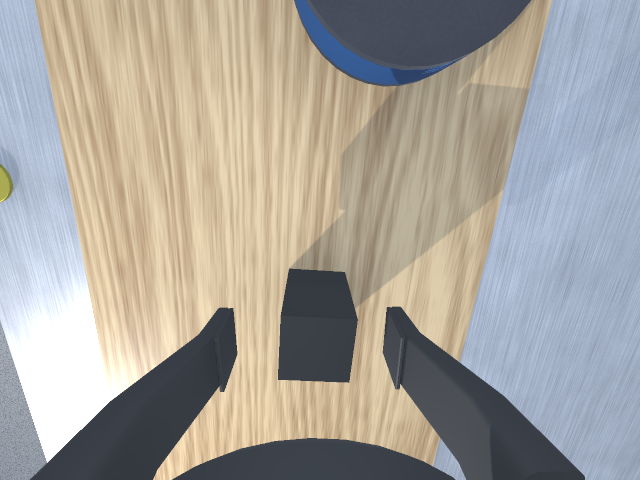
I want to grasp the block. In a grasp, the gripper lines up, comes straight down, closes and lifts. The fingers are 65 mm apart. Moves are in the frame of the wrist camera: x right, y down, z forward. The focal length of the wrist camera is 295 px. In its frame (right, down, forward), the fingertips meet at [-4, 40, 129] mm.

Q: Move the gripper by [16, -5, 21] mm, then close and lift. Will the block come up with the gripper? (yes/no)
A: yes

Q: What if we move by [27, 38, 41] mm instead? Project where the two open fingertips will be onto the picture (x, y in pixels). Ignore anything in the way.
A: [303, 375] and [415, 374]

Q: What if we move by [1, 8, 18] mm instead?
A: [247, 336] and [378, 335]

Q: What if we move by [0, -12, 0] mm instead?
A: [235, 302] and [384, 301]
